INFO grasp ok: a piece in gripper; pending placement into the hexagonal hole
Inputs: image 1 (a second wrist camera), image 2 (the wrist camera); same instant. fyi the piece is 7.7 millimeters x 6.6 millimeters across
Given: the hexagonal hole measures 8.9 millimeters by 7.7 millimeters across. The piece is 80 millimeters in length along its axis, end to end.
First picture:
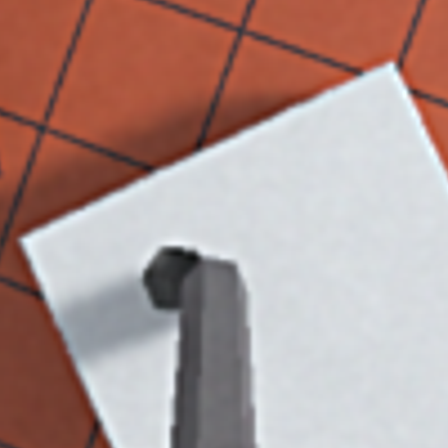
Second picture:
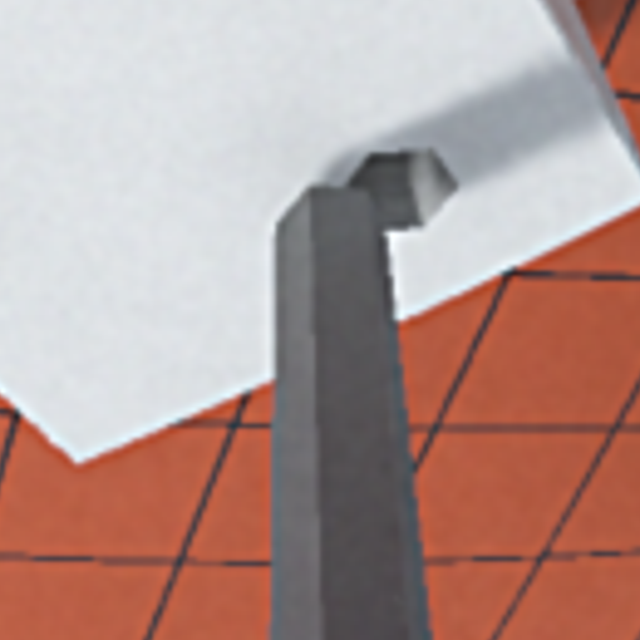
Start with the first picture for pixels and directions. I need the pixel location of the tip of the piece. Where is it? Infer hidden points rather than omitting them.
(215, 285)

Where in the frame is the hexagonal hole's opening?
(176, 279)

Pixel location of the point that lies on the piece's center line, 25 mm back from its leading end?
(214, 354)

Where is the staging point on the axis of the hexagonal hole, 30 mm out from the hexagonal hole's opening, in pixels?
(132, 273)

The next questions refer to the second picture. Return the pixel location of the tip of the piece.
(331, 227)

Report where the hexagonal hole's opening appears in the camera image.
(397, 192)

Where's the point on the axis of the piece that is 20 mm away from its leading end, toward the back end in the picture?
(339, 388)

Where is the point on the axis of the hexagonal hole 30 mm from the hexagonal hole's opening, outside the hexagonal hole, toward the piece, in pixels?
(494, 542)

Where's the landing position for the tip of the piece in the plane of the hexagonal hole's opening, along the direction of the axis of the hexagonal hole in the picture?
(324, 195)

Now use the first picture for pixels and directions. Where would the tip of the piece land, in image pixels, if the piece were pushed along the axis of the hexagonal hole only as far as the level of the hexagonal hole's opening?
(218, 285)

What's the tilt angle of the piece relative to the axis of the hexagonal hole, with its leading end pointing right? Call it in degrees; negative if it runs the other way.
-7

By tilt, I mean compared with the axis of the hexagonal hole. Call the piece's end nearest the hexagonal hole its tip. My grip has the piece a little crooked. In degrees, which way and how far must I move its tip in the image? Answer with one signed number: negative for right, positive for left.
-7°

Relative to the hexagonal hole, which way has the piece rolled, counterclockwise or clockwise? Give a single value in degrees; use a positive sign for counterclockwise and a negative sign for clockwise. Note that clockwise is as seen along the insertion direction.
-7

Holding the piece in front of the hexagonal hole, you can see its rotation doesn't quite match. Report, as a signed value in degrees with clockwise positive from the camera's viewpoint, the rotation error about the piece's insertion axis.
+7 degrees

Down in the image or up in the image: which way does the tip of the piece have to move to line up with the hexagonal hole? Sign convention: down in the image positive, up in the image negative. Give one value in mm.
-0.7

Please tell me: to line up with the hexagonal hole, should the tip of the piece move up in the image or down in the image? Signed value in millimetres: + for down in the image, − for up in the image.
-0.7

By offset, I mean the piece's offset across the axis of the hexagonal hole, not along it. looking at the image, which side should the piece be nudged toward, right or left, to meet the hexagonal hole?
left

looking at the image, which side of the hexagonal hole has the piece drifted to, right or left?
right

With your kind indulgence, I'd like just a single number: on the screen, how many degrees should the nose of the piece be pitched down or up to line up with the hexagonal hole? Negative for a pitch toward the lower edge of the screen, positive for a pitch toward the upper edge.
-17°
